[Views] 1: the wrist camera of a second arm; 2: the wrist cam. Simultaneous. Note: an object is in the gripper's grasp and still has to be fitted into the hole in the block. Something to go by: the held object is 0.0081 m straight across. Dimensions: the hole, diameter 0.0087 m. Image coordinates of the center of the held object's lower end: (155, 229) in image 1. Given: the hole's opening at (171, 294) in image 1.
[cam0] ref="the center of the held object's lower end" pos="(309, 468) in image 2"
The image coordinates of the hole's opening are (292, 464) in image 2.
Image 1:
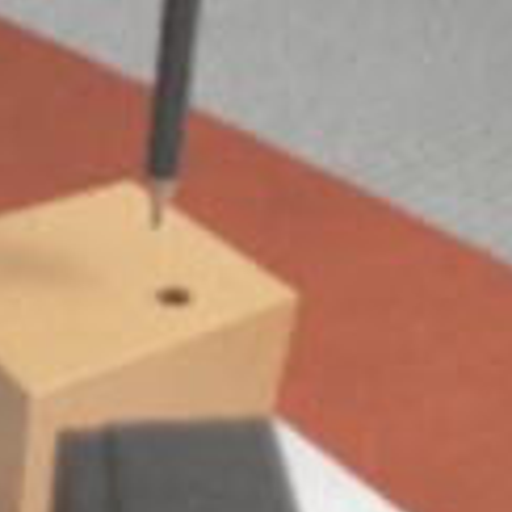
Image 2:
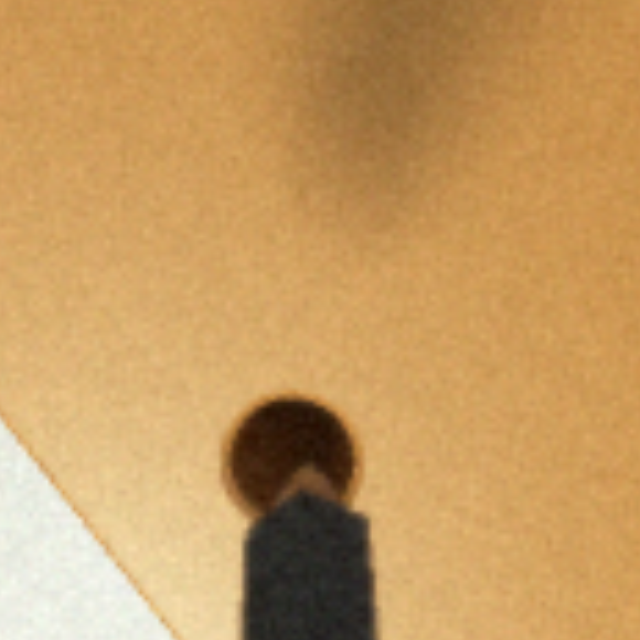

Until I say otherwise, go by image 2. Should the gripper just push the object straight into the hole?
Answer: Not yet. Move the object 1.1 mm to the left and 5.6 mm away from the viewer. Then guide it straight in.
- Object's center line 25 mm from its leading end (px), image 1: (167, 127)
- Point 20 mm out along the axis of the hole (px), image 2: (292, 580)
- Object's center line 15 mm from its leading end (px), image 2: (310, 564)
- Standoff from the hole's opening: 16.1 mm
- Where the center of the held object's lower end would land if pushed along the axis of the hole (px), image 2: (307, 382)
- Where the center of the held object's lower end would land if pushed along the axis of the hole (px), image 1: (147, 290)
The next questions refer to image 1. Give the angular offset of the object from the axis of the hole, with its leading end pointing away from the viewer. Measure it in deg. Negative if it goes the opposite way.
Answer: 0
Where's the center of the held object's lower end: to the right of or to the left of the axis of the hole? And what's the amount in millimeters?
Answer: 5.7 mm left
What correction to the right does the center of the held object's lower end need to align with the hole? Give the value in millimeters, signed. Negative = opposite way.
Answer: 5.7
